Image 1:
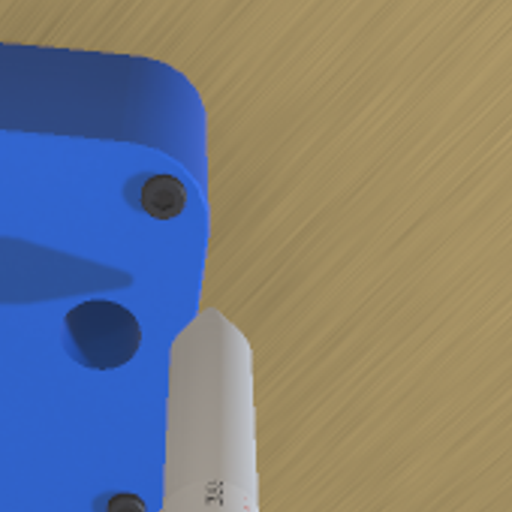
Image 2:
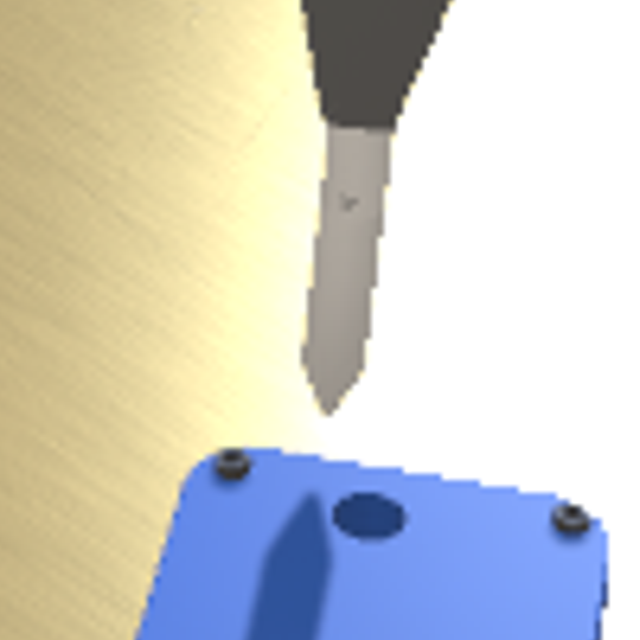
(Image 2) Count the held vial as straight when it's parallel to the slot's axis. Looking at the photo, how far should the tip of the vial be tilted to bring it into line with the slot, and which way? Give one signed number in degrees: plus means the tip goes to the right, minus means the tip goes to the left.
3°
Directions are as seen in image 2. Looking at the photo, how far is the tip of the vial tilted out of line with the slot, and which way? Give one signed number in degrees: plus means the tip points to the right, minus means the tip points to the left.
-3°
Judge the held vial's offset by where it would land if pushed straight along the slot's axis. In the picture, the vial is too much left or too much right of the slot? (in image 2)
Too much left
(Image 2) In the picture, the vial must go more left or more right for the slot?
More right
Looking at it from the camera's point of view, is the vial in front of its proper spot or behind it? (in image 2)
behind
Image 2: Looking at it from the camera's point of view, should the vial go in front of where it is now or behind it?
front
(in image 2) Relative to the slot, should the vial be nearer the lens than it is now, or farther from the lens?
Nearer
